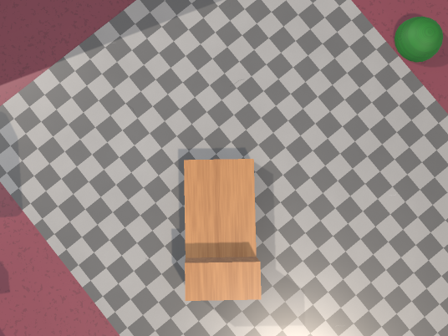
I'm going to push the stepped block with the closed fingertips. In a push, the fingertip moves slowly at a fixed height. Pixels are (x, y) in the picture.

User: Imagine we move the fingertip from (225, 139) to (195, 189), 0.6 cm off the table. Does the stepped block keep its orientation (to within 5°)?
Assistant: No.
